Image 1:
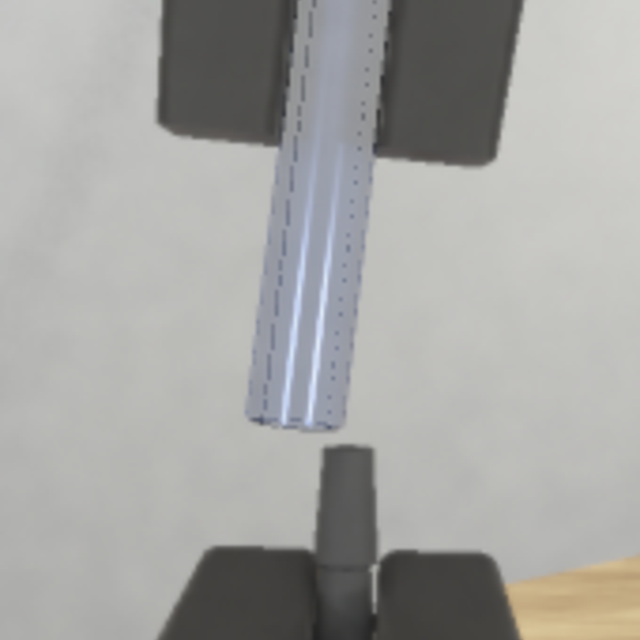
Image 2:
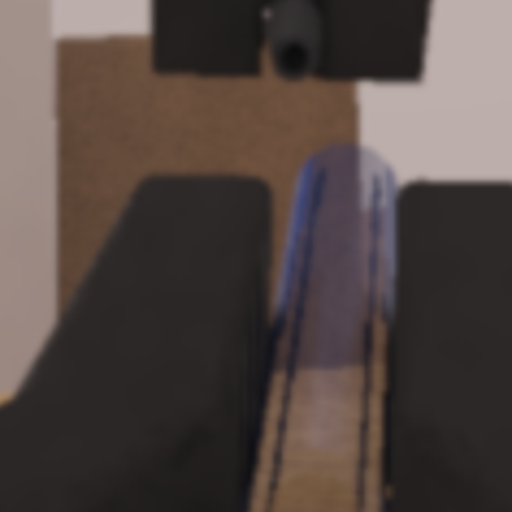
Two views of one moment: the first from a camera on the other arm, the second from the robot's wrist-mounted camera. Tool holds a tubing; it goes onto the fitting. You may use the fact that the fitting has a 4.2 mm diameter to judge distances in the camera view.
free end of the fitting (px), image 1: (348, 448)
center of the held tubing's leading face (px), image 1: (294, 424)
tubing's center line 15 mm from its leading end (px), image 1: (319, 208)
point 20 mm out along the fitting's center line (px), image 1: (355, 134)
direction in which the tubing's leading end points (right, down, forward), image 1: [-0.11, 0.98, -0.17]
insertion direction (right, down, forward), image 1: [-0.02, 0.99, -0.16]
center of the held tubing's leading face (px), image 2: (347, 191)
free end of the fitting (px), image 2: (294, 58)
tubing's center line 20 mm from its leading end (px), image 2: (332, 337)
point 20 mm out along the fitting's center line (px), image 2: (302, 176)
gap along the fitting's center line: 0.4 mm
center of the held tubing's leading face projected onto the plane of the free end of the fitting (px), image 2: (347, 188)
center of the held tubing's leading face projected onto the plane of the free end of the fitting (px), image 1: (294, 431)

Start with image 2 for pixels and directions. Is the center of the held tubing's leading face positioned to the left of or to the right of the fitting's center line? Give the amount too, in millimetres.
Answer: 2.7 mm right

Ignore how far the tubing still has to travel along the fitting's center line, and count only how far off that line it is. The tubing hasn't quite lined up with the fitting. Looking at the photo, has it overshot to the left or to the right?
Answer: It has overshot to the right.

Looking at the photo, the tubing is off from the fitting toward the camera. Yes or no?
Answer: No

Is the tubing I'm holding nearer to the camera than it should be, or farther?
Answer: It's farther than it should be.

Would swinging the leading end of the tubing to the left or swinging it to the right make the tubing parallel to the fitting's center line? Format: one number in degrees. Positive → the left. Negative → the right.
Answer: 5

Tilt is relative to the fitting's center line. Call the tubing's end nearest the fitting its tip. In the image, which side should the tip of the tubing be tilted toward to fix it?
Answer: Left
